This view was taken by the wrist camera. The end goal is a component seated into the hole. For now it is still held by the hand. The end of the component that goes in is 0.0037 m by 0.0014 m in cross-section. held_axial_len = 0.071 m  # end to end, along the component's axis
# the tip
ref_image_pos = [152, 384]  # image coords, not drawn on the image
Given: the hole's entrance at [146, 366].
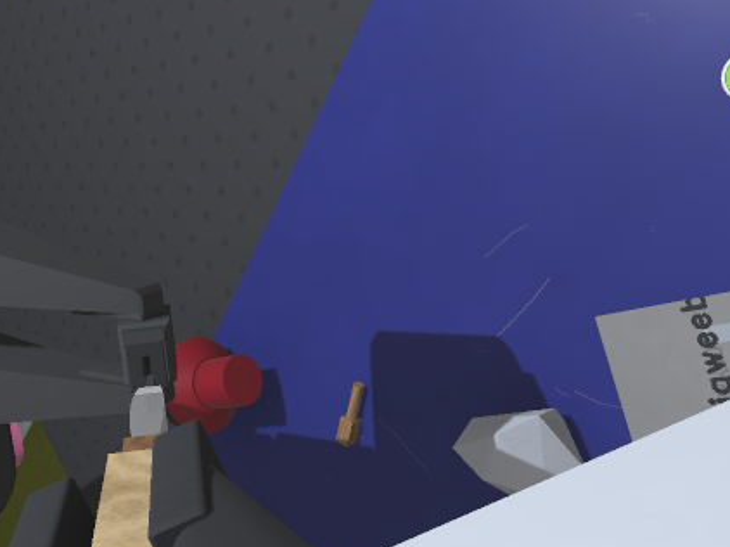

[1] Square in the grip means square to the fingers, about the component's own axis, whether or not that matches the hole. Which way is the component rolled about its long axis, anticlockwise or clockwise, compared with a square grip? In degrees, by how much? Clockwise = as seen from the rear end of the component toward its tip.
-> Clockwise, 19°
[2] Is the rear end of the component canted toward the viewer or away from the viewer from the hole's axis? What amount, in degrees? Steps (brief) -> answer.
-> Tip at [152, 384]
50 mm back along its center line: [143, 508]
If it were straight, that would be at [143, 508]
The difference has a component of 0.4 px away from the viewer
At about 7.47 px/mm, that's 0.4 / 7.47 = 0.1 mm
Its rear end leans asin(0.1 / 50) = 0° that way
So: 0°
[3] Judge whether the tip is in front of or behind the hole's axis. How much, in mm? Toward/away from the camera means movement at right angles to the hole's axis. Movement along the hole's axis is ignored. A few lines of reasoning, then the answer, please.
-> Tip at [152, 384], hole at [146, 366]
Gap along the axis ≈ 8.2 mm
Pushed straight in, it lands at [153, 371]
Its miss has a component of 4.3 px away from the viewer
Scale that way ≈ 5.03 px/mm
Offset = 4.3 / 5.03 = 0.9 mm
So: Behind, 0.9 mm
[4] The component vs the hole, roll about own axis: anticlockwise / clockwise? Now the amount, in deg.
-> 0°
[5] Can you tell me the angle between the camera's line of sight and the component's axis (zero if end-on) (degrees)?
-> 18°
